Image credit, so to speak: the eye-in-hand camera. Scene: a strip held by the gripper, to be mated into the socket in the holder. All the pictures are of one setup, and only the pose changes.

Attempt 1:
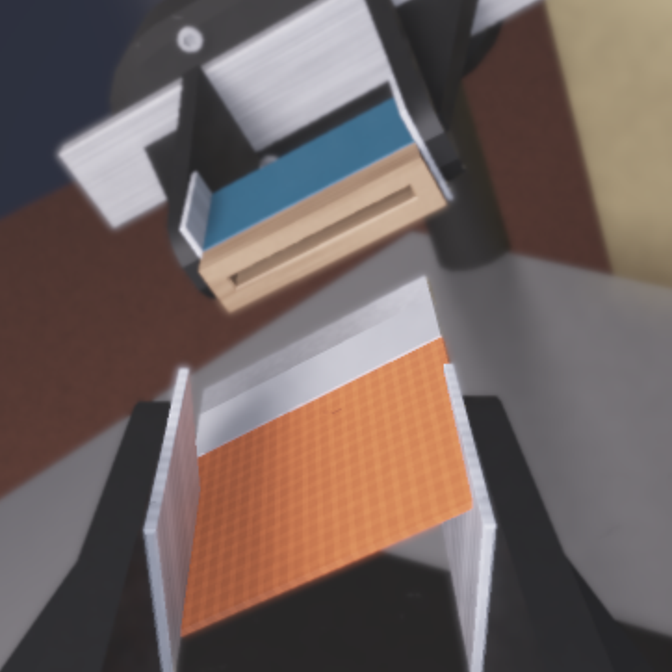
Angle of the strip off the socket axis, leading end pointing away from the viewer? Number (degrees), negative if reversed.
0
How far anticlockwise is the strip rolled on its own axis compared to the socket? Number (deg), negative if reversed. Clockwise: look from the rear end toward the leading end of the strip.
+2
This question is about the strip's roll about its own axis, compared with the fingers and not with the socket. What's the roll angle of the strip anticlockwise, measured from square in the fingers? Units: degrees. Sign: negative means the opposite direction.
+30
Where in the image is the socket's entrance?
[320, 238]

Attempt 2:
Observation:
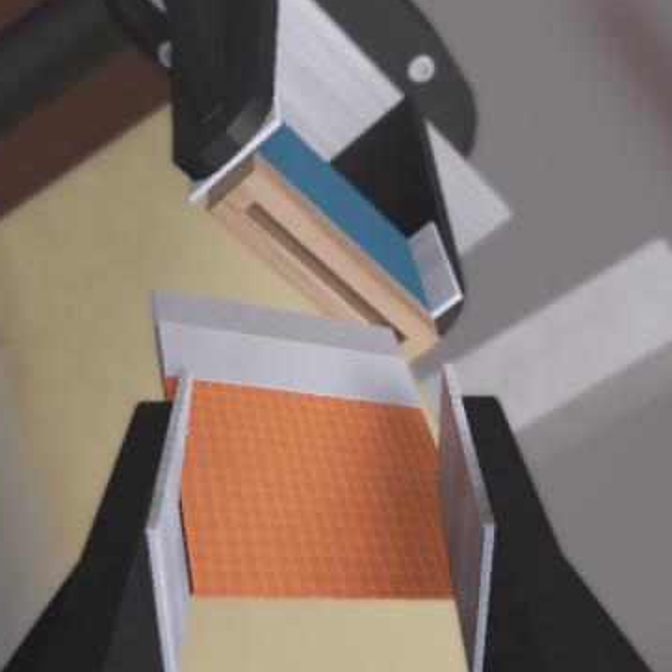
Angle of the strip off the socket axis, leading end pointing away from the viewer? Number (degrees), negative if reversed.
-13
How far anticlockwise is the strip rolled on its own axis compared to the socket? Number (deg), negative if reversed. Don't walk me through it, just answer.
+23
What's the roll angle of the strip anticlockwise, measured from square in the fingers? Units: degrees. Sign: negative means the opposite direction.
-27
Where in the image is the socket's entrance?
[329, 279]

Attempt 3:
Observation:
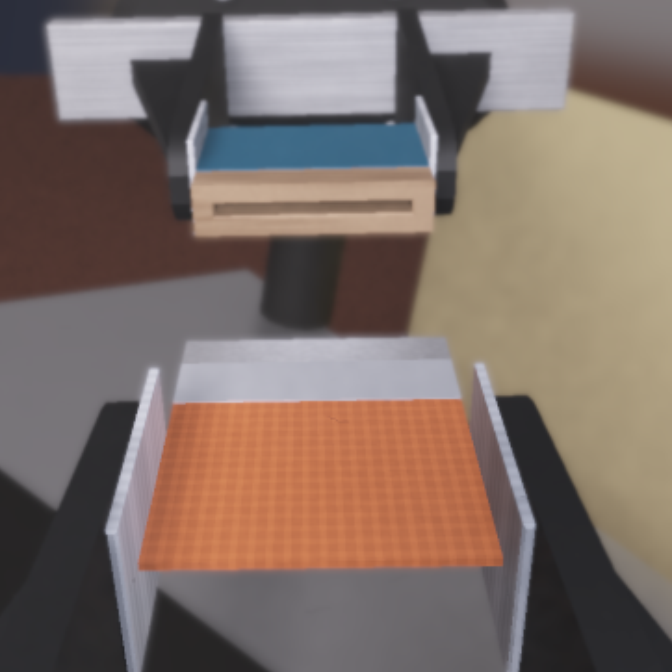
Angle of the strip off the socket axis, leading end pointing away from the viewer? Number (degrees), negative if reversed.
0
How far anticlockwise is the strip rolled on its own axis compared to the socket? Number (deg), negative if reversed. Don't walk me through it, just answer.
0
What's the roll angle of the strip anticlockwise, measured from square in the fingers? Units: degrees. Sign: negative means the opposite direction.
0
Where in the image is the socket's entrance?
[313, 209]

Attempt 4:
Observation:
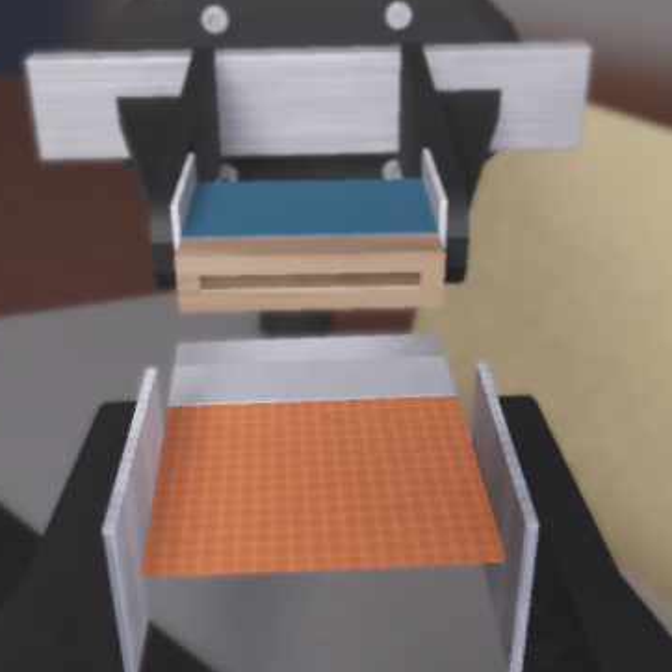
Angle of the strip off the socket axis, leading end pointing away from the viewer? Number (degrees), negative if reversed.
0
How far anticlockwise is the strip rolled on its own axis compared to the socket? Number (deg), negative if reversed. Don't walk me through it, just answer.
0
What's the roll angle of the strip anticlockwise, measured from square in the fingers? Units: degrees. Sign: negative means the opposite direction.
0
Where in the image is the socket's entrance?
[310, 282]

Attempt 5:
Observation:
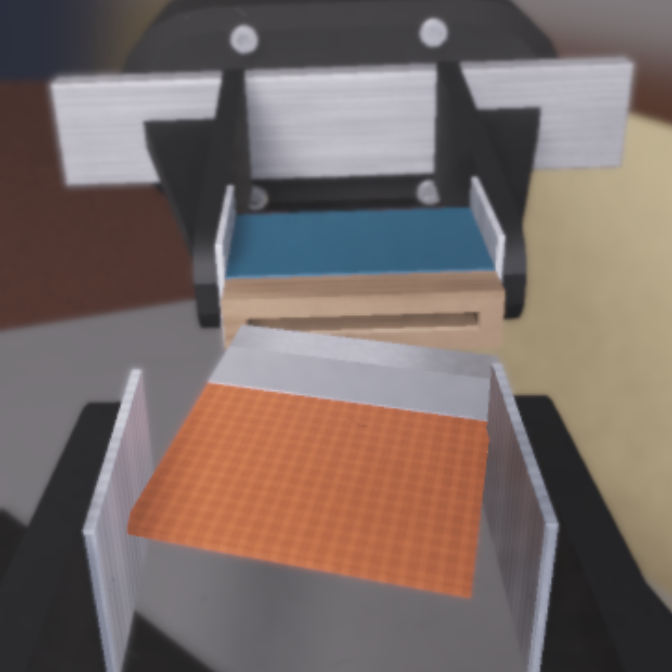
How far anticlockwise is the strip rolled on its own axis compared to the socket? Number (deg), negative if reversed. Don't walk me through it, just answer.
-1
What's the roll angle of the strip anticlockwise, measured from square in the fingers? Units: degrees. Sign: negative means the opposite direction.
0
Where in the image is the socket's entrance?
[362, 324]
